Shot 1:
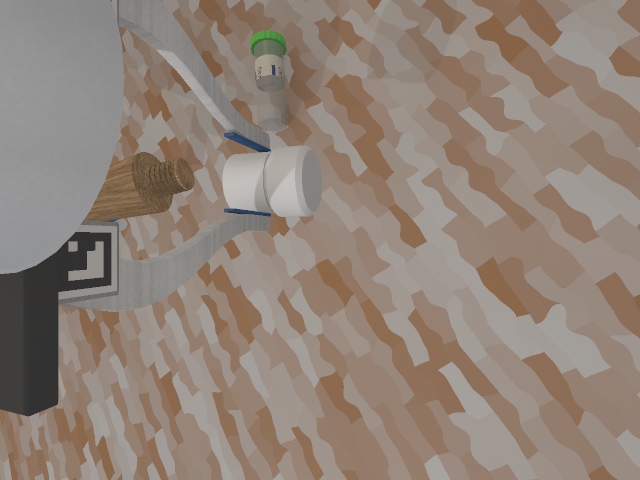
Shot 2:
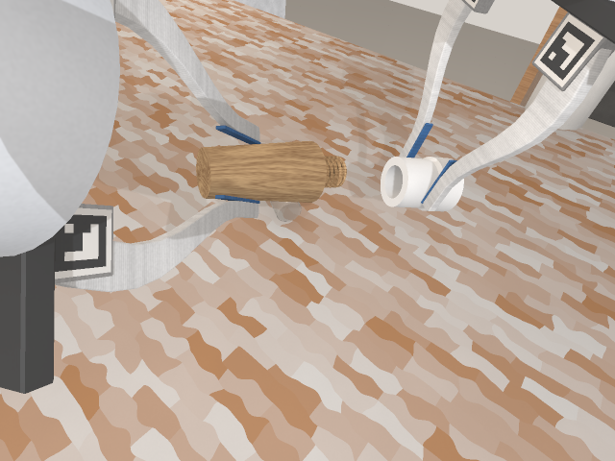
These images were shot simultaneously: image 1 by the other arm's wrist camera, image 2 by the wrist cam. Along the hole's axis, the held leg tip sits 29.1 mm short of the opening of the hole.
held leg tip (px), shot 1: [185, 173]
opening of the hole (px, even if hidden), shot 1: [238, 184]
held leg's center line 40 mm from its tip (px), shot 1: [113, 193]
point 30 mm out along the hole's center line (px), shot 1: [181, 187]
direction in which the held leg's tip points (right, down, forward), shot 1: [0.96, -0.21, -0.20]
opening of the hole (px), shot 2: [393, 181]
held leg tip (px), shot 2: [337, 171]
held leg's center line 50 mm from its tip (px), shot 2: [244, 172]
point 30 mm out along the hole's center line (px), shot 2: [340, 178]
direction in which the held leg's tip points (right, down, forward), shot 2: [0.85, -0.09, 0.52]
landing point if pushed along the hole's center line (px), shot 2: [388, 175]
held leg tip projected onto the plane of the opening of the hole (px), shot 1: [240, 170]

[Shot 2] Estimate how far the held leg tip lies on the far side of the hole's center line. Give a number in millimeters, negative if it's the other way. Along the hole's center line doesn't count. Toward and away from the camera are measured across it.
+5.8

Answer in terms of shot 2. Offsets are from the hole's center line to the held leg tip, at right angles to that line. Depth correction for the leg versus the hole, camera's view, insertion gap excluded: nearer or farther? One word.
nearer

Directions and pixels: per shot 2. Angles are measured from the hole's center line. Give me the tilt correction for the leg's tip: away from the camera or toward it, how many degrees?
Toward the camera, 13°

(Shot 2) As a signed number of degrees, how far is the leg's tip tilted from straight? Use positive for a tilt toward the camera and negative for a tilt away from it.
-13°

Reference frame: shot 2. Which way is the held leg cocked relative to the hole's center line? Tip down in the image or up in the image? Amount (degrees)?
up, 4 degrees

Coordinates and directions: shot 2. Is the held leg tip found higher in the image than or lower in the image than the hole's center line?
higher

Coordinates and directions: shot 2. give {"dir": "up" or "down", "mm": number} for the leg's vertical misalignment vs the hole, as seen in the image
{"dir": "up", "mm": 3.1}

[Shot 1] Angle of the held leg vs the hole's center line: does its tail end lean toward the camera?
yes
